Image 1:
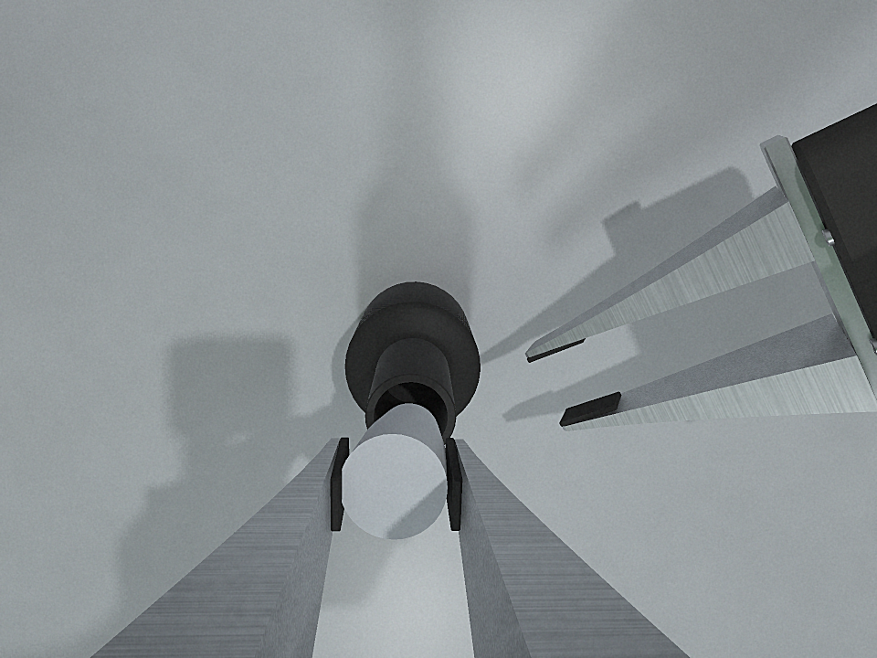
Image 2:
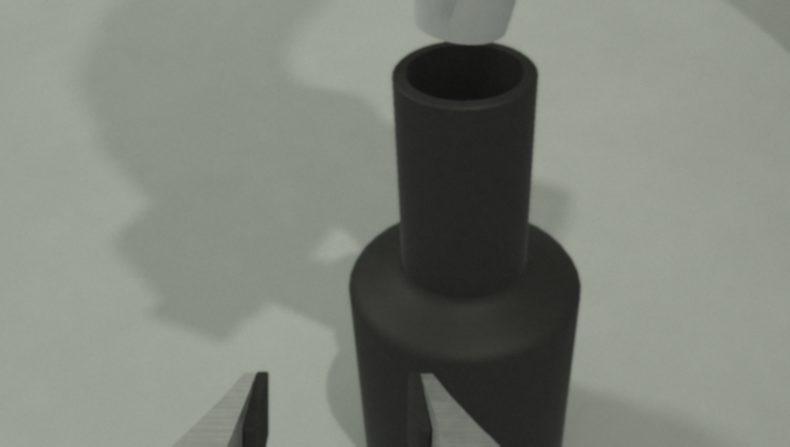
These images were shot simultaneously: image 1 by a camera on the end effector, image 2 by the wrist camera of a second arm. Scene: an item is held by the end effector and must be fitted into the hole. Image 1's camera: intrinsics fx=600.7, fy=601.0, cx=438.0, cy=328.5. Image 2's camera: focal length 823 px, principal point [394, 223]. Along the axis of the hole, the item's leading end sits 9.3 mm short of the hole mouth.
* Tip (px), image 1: [409, 432]
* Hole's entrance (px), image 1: [410, 417]
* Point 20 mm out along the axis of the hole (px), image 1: [409, 444]
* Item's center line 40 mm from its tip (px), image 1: [395, 479]
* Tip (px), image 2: [460, 23]
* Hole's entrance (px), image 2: [464, 71]
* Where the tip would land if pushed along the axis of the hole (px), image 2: [460, 69]
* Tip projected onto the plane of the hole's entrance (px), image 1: [409, 420]
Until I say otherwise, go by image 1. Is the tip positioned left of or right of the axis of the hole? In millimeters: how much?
Left, 0.3 mm
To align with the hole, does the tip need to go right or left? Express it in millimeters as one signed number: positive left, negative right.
-0.3
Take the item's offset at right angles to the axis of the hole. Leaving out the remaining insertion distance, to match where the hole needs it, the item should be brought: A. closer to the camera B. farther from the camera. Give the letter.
A
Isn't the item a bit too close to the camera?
No
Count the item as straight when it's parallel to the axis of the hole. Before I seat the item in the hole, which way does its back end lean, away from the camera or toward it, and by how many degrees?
Toward the camera, by 7 degrees.
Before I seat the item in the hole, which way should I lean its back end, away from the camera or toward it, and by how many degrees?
Away from the camera, by 7 degrees.
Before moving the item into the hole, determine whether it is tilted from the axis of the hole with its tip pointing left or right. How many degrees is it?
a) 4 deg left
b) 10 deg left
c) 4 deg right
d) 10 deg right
c
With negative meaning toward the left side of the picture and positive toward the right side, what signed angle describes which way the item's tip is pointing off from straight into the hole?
+4°
